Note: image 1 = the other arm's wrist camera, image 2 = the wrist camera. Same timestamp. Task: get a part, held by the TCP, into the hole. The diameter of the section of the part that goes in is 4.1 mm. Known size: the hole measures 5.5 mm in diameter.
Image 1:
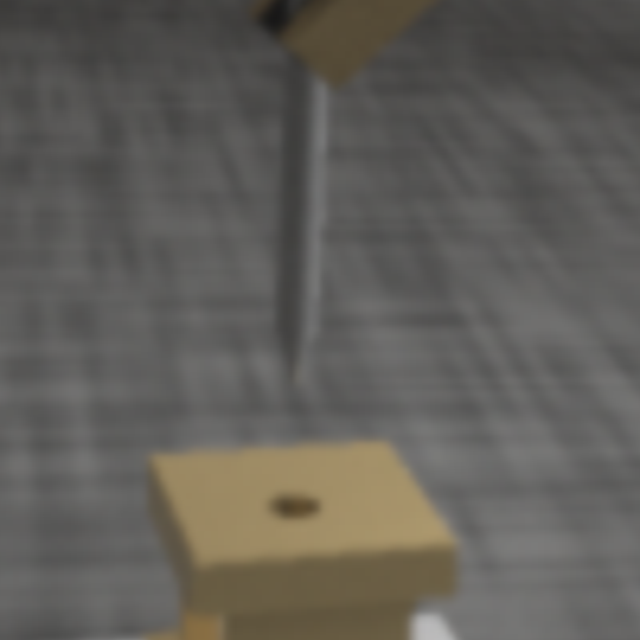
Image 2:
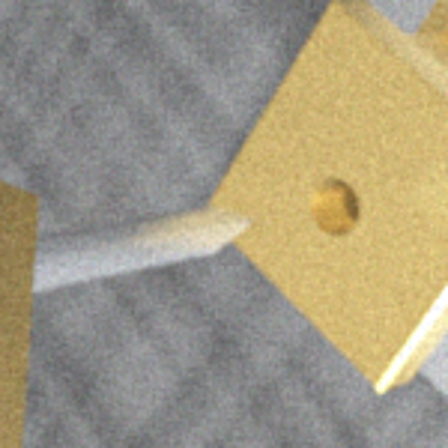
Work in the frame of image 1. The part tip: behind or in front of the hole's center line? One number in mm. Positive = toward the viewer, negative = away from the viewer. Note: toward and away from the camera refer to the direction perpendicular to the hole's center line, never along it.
0.1
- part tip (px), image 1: (293, 383)
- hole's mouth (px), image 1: (293, 506)
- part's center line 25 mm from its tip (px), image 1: (303, 135)
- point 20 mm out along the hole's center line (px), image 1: (301, 316)
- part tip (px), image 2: (249, 220)
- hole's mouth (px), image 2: (334, 206)
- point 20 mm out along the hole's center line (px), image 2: (204, 234)
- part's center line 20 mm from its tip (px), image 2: (96, 250)
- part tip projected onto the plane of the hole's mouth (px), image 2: (331, 203)
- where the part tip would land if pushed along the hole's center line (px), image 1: (288, 506)

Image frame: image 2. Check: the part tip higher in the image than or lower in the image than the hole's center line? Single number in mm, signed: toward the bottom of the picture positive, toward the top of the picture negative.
-0.4
